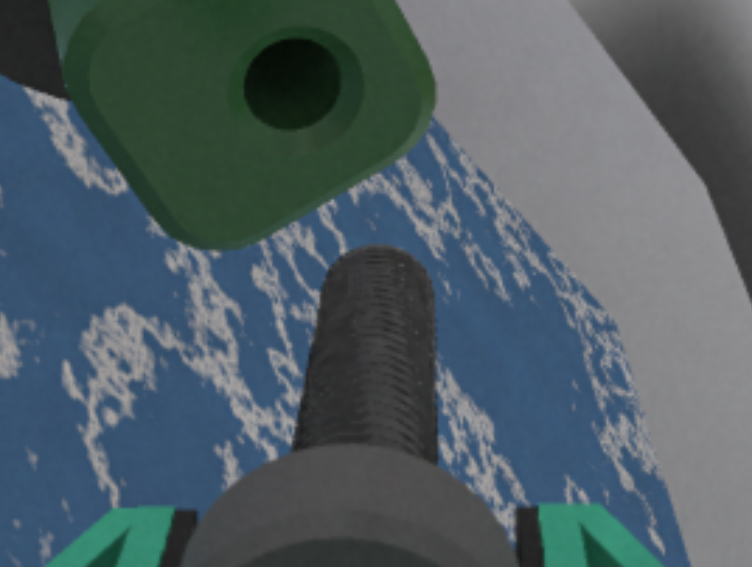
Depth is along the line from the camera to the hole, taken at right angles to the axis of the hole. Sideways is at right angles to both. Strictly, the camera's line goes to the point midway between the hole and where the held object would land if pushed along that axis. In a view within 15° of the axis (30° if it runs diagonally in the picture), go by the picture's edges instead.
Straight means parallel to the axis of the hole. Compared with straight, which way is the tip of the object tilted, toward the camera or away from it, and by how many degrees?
Away from the camera, 17.1°
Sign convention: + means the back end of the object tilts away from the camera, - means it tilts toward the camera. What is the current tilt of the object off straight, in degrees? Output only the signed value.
-17.1
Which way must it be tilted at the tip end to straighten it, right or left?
left
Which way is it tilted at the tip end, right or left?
right
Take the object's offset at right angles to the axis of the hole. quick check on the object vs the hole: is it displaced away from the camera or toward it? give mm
away from the camera, 4.3 mm
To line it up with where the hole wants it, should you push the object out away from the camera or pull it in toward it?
Pull in
